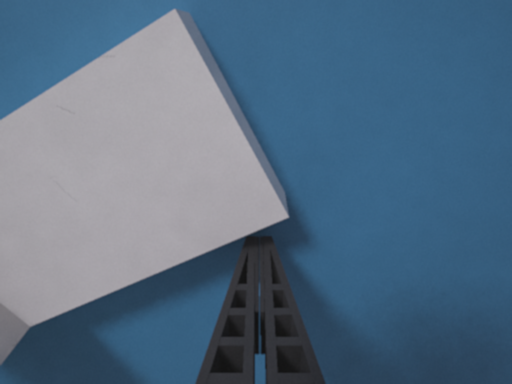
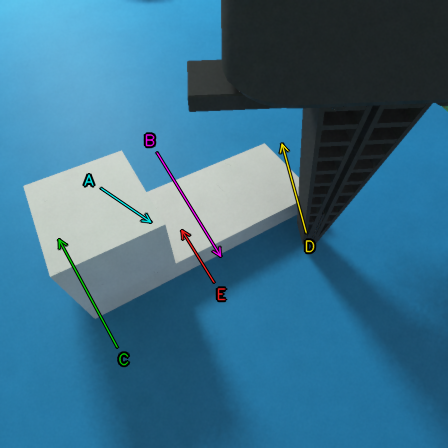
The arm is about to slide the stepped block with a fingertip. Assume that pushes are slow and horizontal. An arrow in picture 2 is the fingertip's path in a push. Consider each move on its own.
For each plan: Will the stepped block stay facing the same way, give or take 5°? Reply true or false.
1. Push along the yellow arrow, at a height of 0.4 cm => false
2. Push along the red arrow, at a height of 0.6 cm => false
